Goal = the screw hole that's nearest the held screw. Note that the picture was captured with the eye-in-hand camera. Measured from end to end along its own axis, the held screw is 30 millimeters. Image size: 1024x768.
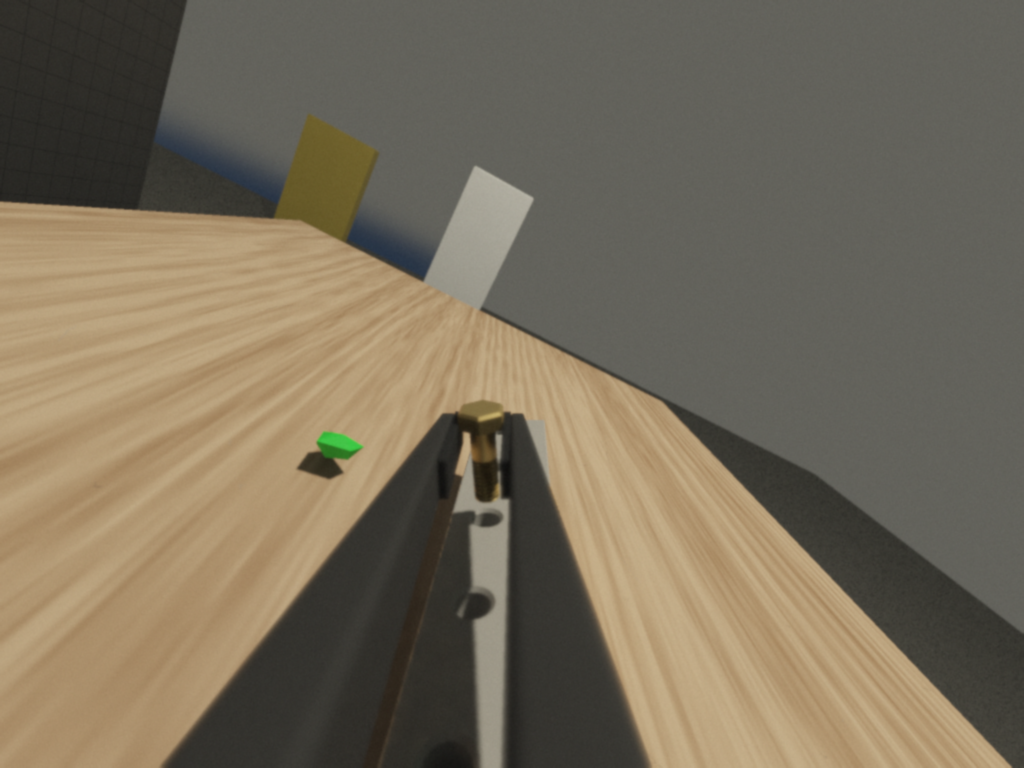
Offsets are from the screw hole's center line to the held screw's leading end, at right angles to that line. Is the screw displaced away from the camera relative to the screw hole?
Yes
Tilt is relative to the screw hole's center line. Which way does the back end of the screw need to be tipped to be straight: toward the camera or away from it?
The back end needs to be tipped away from the camera.
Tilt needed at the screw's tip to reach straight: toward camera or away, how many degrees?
Toward, 4°
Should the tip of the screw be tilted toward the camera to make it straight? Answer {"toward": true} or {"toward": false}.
{"toward": true}
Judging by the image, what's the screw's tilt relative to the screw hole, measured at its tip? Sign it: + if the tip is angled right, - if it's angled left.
3°
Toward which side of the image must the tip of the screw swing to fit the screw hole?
Left
